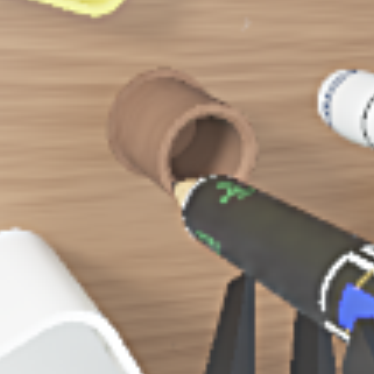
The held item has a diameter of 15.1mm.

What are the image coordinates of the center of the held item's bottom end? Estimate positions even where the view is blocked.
(174, 185)
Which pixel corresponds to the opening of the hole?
(209, 157)
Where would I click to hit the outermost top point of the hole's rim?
(211, 117)
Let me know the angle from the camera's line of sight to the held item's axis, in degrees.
20°
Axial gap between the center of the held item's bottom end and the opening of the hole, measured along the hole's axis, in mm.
11.1 mm
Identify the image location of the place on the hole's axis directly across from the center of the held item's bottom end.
(227, 169)
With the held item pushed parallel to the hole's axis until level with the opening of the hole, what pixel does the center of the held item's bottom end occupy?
(157, 171)
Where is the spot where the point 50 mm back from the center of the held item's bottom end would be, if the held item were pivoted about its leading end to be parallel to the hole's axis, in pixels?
(267, 259)
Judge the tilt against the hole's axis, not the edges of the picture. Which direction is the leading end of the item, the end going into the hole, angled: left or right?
right
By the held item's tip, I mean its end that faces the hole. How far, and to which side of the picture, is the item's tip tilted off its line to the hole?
5° to the right
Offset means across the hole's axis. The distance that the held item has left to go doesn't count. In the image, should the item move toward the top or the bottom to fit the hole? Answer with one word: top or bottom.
top
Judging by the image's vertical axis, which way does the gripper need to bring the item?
Up
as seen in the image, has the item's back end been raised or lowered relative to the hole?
it's been raised.
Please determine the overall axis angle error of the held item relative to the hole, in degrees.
9°
